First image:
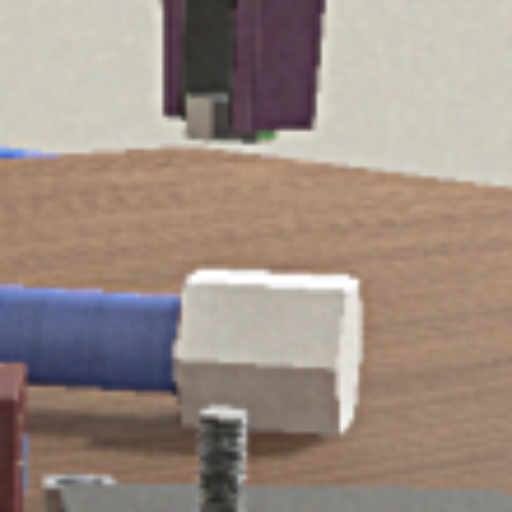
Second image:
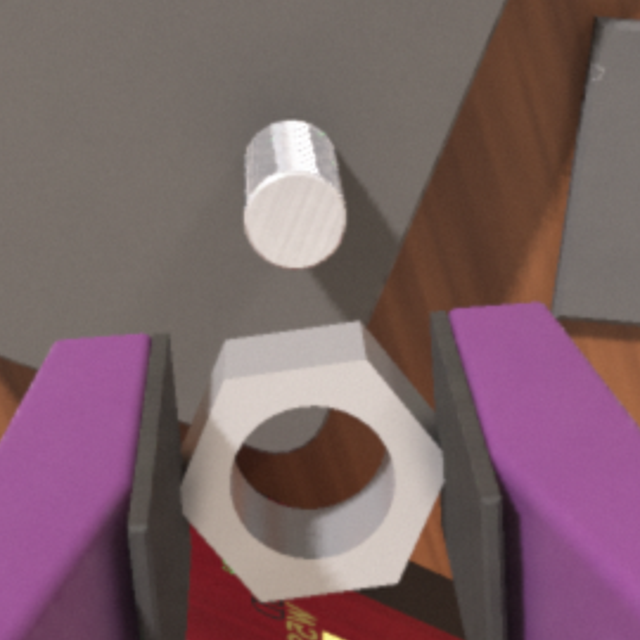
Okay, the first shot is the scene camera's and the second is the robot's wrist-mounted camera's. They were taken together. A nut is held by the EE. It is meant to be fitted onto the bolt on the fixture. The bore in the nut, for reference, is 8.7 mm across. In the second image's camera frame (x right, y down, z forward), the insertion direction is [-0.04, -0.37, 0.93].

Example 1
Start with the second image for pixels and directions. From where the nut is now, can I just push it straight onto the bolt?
Yes. It's lined up and straight, so guide it straight on.
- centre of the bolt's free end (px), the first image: (223,411)
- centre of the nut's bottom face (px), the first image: (230,139)
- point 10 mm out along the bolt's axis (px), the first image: (225,351)
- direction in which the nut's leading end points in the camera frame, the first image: [-0.04, 0.99, 0.16]
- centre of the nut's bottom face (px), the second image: (308,437)
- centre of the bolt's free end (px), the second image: (295,221)
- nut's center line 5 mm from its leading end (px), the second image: (311,470)
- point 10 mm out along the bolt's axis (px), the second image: (298,259)
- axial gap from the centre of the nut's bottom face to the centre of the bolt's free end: 45 mm
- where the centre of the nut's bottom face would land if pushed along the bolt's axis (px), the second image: (291,224)
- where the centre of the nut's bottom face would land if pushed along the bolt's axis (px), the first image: (221,411)

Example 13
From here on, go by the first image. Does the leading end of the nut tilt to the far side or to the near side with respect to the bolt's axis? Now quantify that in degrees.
0°
